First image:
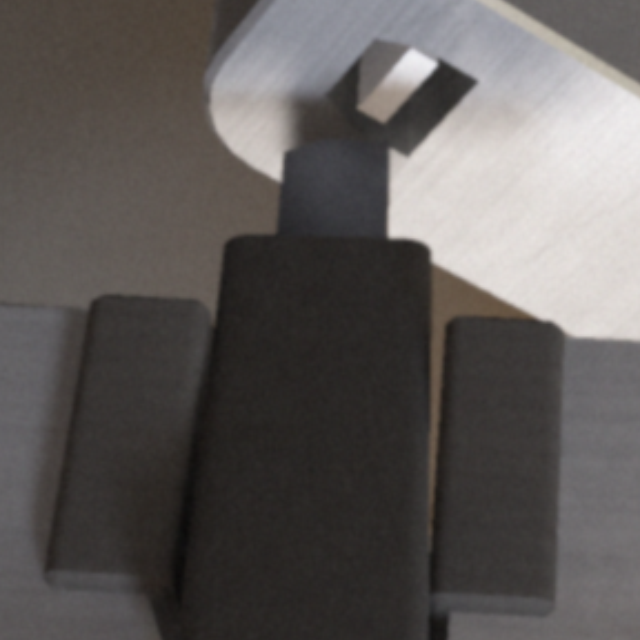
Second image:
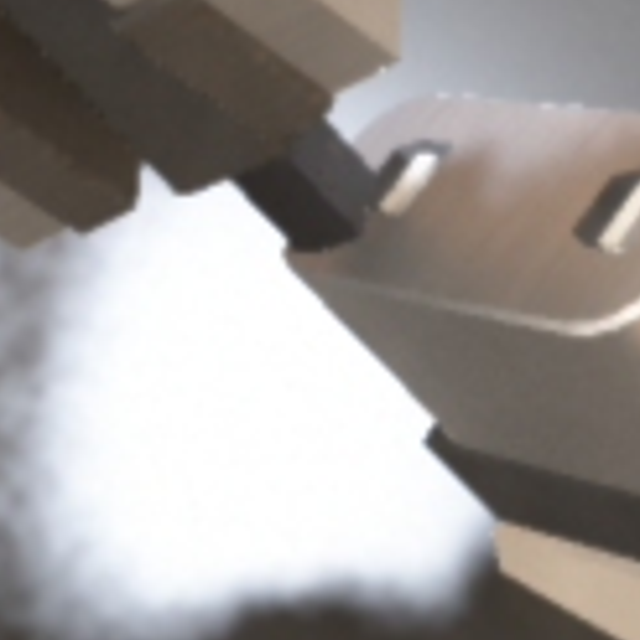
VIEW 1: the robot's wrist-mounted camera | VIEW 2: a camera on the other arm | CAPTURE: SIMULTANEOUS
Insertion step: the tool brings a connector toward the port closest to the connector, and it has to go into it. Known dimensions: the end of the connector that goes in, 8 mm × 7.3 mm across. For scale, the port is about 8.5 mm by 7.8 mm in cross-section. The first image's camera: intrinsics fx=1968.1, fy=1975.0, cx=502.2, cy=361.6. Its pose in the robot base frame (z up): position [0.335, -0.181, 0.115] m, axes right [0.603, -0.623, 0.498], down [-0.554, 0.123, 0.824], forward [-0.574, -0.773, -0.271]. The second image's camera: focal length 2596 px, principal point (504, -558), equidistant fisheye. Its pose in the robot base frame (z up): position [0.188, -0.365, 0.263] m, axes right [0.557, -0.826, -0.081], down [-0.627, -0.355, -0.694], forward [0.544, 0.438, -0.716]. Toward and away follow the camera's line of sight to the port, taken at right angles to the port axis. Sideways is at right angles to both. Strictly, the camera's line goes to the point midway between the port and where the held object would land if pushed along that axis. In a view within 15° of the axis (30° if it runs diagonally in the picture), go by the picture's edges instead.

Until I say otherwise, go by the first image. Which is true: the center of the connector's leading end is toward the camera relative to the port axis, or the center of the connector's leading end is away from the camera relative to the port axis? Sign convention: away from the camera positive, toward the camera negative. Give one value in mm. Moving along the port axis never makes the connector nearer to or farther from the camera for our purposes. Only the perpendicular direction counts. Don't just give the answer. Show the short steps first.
The first image: tip at (337, 181), port at (397, 94)
The second image: tip at (337, 220), port at (401, 175)
Let g be the gap along the axis, d the offset away from the first image's camera, and s the offset to the right in the first image
s ≈ -3.8 mm
In the first image it looks 6.2 mm out along the axis: 0.63 g + 0.78 d + 0.02 s = 6.2
In the second image it looks 0.7 mm out along the axis: 0.88 g - 0.39 d - 0.28 s = 0.7
Solving: g = 2.3 mm, d = 6.2 mm
Final answer: 6.2
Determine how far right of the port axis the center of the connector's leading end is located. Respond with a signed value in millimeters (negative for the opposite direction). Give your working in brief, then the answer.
Tip at (337, 181), port at (397, 94)
Gap along the axis ≈ 2.3 mm
Pushed straight in, it lands at (338, 159)
Its miss has a component of 55.2 px left
Scale that way ≈ 14.4 px/mm
Offset = 55.2 / 14.4 = 3.8 mm
Final answer: -3.8
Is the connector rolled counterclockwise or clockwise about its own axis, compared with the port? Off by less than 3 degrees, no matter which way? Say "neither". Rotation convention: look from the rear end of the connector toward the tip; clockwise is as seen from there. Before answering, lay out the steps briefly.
Across its tip, its midline runs from (284, 179) to (389, 182)
Matched to the port, that would run from (293, 157) to (380, 204)
So it's rolled about 34° counterclockwise
Final answer: Counterclockwise
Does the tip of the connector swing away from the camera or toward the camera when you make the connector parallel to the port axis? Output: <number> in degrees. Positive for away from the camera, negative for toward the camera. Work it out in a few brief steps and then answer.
Tip at (337, 181)
30 mm back along its center line: (316, 518)
If it were straight, that would be at (316, 518)
The difference has a component of 0.0 px toward the camera
At about 10.59 px/mm, that's 0.0 / 10.59 = 0.0 mm
Its rear end leans asin(0.0 / 30) = 0° that way
Final answer: 0
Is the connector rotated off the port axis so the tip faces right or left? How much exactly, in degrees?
0 degrees
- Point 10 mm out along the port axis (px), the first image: (393, 192)
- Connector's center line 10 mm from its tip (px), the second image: (267, 145)
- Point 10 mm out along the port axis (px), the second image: (333, 100)
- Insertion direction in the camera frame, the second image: [0.57, 0.77, 0.30]
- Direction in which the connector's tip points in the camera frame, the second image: [0.57, 0.77, 0.30]
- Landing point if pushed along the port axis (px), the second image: (353, 237)
